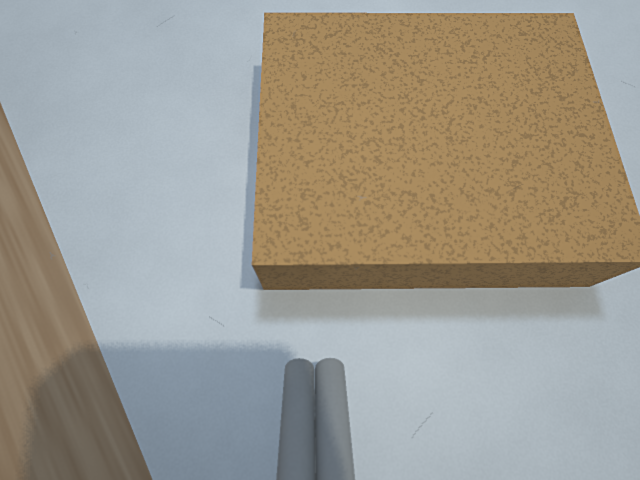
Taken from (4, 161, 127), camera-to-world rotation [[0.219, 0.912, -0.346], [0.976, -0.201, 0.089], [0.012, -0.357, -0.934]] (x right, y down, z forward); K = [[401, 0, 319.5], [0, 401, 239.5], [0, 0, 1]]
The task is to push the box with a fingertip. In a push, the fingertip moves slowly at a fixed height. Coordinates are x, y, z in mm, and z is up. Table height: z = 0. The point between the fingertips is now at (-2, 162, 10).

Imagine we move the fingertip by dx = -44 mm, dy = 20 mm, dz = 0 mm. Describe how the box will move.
It slides, and turns clockwise by about 10° (seen from above).
